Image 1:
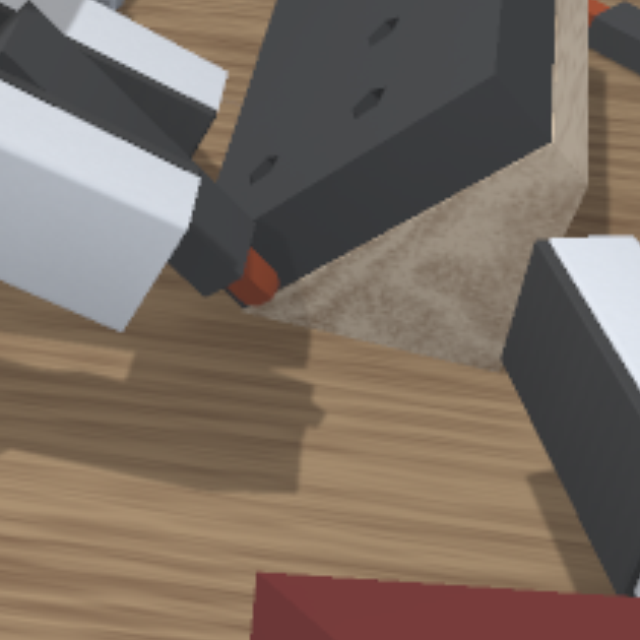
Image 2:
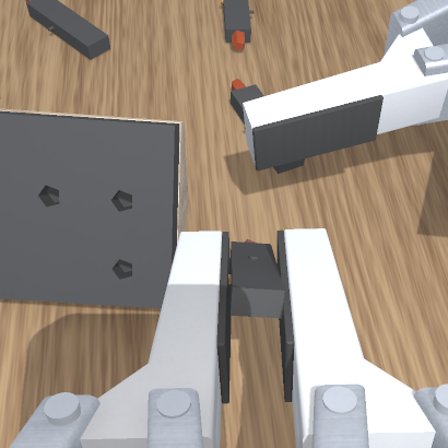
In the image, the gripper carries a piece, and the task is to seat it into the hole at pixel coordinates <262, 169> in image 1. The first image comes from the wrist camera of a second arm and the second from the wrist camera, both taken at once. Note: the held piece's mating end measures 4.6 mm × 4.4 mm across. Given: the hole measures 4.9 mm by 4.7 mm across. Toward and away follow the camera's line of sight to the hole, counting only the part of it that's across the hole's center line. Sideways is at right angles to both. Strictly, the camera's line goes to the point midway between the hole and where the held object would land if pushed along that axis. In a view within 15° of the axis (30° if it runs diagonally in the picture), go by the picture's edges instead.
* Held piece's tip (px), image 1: (267, 294)
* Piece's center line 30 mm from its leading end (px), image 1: (65, 102)
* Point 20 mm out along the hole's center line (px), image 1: (154, 56)
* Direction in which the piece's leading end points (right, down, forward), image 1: [0.72, 0.59, 0.36]
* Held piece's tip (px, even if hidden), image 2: (249, 247)
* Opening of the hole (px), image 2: (122, 269)
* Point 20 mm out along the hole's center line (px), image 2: (102, 297)
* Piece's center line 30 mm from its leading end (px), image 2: (255, 287)
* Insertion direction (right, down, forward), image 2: [0.00, -0.33, 0.94]
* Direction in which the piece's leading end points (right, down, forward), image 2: [-0.04, -0.33, 0.94]
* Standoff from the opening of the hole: 0.2 mm
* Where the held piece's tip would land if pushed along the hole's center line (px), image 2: (249, 247)
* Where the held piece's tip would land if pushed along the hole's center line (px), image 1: (268, 295)
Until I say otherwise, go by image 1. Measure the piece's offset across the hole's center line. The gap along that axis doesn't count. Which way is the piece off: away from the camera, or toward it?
toward
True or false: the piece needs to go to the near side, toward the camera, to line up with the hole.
False
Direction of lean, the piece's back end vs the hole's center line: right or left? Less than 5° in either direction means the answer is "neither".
neither
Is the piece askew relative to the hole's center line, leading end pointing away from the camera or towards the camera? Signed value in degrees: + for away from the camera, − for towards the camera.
2
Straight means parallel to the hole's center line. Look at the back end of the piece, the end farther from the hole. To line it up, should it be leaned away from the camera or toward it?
Away
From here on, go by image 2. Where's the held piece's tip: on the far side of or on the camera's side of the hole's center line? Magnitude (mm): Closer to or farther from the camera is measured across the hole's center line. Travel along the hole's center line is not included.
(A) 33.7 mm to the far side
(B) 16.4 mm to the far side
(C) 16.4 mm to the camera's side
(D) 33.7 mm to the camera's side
C
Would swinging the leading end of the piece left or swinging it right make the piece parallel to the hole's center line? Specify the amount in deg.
Right, 2°
